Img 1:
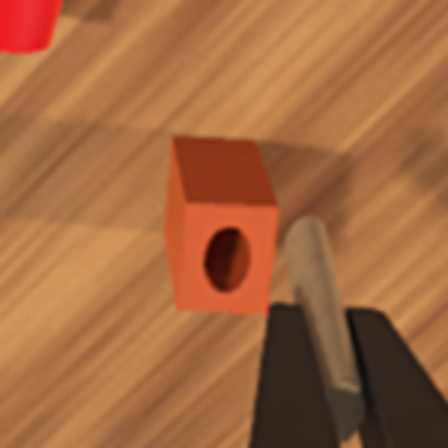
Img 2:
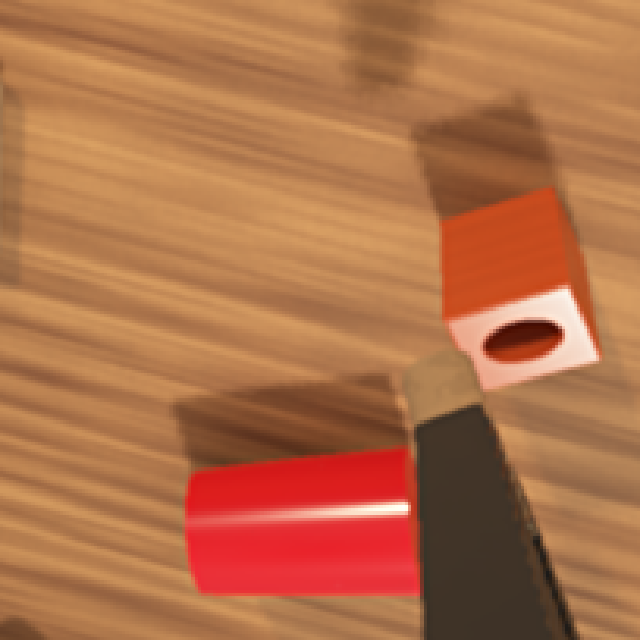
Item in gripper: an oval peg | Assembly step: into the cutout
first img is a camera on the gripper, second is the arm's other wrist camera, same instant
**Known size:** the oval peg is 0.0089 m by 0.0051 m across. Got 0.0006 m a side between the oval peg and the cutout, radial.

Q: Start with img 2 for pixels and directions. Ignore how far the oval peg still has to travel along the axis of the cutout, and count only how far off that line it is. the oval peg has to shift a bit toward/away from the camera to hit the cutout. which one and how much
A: away, 4.7 mm
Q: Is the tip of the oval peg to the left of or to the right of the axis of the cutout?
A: Left
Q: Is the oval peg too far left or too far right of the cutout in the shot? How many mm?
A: Left, 10.6 mm
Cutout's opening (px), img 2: (522, 341)
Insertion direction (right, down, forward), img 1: [0.04, -0.30, 0.95]
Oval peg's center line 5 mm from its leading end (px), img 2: (444, 394)
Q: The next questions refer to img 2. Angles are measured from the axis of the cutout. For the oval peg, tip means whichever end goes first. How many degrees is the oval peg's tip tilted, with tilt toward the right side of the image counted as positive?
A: -10.3°
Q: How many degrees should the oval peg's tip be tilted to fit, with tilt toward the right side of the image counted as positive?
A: 10.3°
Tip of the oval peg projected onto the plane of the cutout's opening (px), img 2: (434, 314)
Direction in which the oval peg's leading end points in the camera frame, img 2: [-0.01, -0.44, 0.90]
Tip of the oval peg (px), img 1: (305, 243)
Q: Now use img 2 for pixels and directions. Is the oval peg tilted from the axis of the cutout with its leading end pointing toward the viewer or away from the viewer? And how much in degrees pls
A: 1.5 deg away
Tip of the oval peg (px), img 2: (435, 369)
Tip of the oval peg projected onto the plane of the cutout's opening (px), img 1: (290, 205)
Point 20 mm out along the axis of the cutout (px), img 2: (534, 449)
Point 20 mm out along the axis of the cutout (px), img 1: (247, 339)
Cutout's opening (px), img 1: (227, 260)
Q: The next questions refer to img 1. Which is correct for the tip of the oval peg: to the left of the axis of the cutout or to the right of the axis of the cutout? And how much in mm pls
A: 10.3 mm right
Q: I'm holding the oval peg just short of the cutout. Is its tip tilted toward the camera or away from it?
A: Toward the camera.
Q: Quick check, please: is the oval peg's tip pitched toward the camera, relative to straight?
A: Yes
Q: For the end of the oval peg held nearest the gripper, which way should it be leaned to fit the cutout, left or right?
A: right
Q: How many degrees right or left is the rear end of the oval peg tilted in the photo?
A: 5.2° left.
